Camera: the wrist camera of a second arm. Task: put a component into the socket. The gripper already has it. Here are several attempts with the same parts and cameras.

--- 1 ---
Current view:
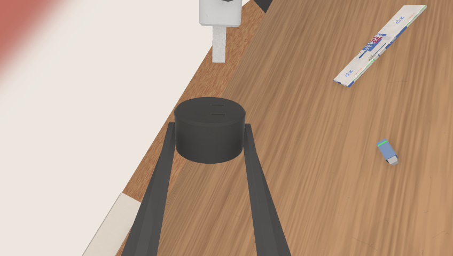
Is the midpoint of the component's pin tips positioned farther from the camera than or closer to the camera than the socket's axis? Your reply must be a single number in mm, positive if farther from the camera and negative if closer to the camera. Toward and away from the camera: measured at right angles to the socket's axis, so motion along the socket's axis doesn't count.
10.1

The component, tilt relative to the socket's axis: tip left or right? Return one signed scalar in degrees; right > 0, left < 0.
0

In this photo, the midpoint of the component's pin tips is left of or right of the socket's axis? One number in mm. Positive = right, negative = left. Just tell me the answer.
-0.6

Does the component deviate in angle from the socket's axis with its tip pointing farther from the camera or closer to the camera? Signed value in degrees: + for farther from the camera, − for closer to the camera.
0

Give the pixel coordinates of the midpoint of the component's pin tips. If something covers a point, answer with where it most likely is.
(218, 59)

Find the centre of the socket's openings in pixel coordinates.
(217, 109)

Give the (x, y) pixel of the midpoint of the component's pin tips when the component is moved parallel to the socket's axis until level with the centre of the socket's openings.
(217, 102)

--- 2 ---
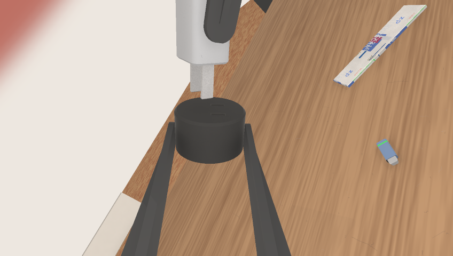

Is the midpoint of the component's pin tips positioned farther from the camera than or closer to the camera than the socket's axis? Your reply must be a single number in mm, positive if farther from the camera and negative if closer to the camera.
1.8

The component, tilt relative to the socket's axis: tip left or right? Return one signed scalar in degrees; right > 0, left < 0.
-1

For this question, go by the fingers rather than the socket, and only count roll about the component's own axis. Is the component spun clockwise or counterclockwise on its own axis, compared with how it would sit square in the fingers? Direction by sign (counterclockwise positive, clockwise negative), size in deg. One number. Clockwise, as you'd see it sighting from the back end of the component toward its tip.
0

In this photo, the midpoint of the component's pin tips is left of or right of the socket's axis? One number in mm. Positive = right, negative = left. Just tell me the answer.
-8.9

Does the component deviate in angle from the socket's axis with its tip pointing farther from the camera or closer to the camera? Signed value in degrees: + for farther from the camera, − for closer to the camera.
-2

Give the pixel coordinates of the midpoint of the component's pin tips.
(201, 94)

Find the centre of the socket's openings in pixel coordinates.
(217, 109)

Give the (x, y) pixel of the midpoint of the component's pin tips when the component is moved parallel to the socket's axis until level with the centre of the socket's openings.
(201, 107)

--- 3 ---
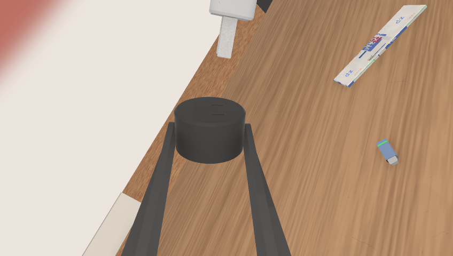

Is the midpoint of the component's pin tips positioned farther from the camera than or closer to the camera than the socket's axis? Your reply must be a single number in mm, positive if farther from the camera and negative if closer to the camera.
-0.9

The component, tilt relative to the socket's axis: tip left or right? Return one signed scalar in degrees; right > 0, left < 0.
-8

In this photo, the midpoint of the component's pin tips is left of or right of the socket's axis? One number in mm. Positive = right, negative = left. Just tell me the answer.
1.7

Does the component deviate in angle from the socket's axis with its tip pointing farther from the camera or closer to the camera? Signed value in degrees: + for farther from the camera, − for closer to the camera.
-7

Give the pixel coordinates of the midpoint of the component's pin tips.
(223, 56)

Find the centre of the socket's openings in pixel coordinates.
(217, 109)

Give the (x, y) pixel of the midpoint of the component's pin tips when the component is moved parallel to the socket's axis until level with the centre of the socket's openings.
(221, 109)

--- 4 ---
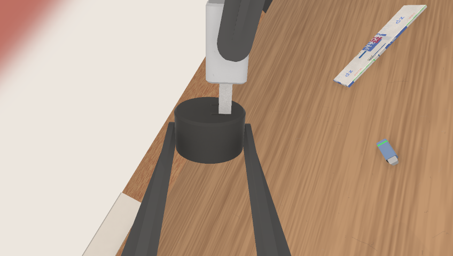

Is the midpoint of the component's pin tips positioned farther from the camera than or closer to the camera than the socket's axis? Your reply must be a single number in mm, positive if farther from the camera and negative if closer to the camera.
0.3

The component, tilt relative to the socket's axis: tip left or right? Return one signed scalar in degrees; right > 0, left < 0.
0

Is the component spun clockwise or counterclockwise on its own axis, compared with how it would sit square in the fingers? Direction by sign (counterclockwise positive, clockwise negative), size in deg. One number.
-2

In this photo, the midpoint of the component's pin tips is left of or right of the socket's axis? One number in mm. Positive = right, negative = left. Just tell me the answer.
3.6

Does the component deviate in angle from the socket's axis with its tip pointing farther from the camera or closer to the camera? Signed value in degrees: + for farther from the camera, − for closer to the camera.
3

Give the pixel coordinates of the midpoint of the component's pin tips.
(224, 108)

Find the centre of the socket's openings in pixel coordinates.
(217, 109)

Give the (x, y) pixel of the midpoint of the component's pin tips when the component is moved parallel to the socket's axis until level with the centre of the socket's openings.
(224, 109)

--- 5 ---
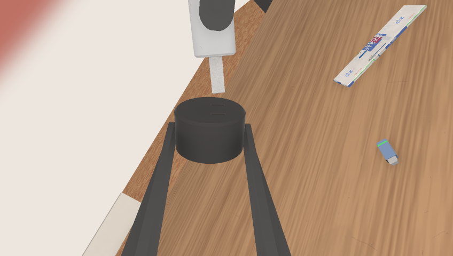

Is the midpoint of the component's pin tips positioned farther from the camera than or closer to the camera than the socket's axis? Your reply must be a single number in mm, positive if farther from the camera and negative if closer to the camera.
0.0

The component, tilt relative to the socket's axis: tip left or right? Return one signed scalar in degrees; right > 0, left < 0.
7

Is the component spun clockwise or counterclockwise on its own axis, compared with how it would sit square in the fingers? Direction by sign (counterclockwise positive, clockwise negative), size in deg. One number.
0

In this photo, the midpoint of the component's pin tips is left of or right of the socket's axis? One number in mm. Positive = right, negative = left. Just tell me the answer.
0.0

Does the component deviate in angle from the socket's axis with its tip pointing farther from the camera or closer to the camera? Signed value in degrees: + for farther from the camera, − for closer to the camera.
-9

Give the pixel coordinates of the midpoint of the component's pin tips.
(218, 90)

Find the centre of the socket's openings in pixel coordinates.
(217, 109)

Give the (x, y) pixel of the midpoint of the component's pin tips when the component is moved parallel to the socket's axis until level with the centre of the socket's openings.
(217, 109)

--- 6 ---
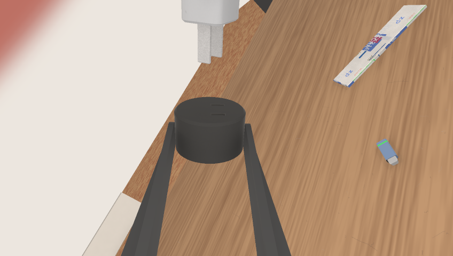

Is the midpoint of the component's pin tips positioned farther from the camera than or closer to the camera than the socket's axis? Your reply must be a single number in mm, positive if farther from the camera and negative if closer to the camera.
-0.3

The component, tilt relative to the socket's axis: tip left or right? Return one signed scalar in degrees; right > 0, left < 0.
0

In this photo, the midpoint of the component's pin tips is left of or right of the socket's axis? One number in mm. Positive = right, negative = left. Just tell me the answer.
-4.5

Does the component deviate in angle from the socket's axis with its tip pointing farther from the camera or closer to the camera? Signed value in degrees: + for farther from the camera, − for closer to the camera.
3

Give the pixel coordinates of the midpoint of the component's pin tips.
(210, 59)

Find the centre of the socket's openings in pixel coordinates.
(217, 109)

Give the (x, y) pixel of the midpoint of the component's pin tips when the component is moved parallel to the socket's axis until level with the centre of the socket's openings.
(209, 109)

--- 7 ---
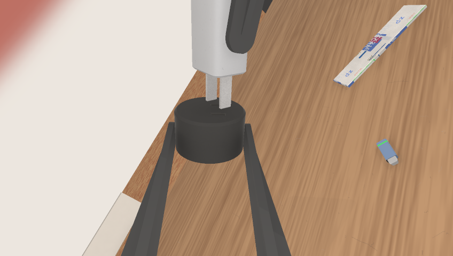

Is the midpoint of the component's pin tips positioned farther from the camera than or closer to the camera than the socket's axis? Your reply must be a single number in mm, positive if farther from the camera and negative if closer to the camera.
0.0

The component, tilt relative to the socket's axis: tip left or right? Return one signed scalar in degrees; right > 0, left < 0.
0

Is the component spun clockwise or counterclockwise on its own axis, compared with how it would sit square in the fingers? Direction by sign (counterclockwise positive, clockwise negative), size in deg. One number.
0

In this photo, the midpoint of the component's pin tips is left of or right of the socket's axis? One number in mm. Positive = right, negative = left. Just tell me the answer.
-0.1

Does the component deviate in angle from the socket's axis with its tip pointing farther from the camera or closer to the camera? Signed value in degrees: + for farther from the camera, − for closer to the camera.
0

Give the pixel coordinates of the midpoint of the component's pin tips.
(217, 103)

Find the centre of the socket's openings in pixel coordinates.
(217, 109)

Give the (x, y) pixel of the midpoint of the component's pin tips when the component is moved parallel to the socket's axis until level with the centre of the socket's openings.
(217, 109)

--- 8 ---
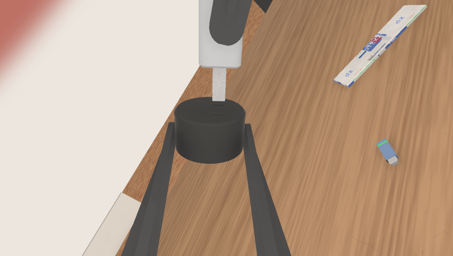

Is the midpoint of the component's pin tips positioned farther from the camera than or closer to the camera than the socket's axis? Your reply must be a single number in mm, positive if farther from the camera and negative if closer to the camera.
0.0

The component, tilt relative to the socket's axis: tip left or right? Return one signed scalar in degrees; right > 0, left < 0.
0

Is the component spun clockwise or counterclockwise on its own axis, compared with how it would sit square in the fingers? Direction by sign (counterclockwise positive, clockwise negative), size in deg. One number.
0

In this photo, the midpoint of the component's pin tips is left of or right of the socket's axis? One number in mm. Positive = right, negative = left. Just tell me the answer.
0.0

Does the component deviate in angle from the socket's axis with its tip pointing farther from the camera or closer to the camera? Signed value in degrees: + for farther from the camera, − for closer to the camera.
0

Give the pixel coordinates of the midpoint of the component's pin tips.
(218, 96)

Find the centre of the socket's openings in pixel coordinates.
(217, 109)

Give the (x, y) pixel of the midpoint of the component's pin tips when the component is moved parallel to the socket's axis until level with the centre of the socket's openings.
(217, 109)
